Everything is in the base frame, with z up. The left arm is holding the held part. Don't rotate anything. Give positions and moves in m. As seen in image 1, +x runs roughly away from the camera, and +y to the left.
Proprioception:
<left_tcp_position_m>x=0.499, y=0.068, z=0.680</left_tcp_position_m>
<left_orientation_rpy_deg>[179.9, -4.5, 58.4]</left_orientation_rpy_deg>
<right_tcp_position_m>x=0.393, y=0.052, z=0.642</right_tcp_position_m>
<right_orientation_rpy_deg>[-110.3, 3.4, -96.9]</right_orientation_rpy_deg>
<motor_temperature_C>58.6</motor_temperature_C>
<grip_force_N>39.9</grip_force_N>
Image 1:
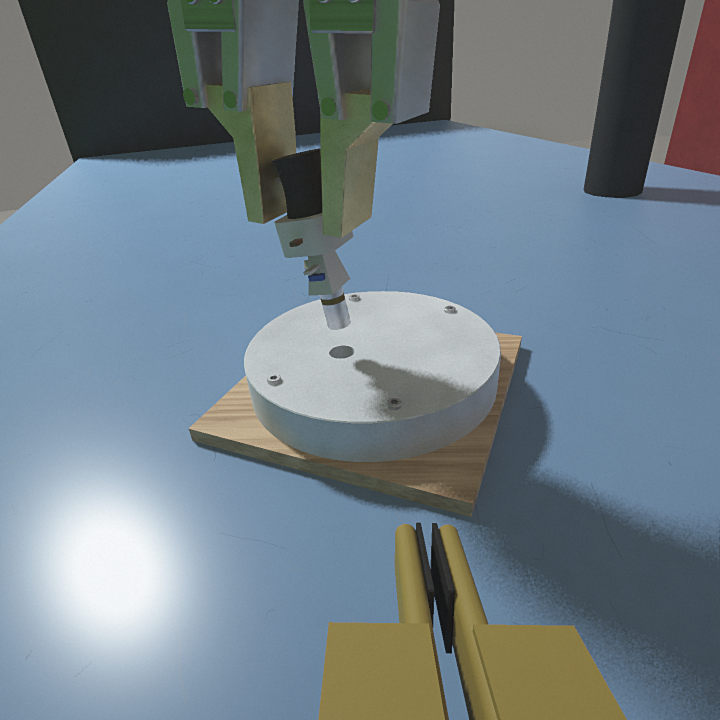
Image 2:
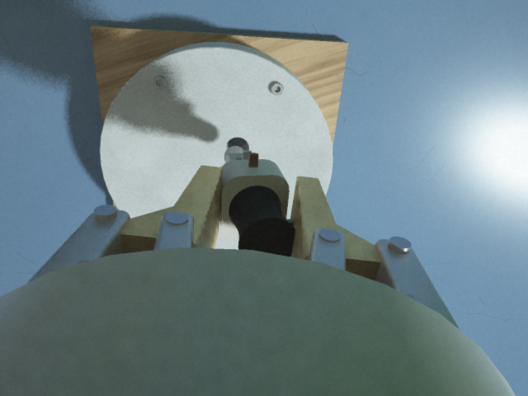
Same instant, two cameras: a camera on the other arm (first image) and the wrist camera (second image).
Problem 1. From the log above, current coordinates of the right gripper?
x=0.393, y=0.052, z=0.642
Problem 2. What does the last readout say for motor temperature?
58.6 C
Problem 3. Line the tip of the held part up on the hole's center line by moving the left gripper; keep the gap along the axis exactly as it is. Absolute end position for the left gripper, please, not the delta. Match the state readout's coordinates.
x=0.501, y=0.068, z=0.680
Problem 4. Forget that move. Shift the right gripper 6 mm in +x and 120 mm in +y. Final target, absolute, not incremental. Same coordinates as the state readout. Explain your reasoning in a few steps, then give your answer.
Now at x=0.393, y=0.052, z=0.642
Move by x=0.006, y=0.120, z=0.000
x: 0.393 + 0.006 = 0.399
y: 0.052 + 0.120 = 0.172
z: 0.642 + 0.000 = 0.642
So: x=0.399, y=0.172, z=0.642
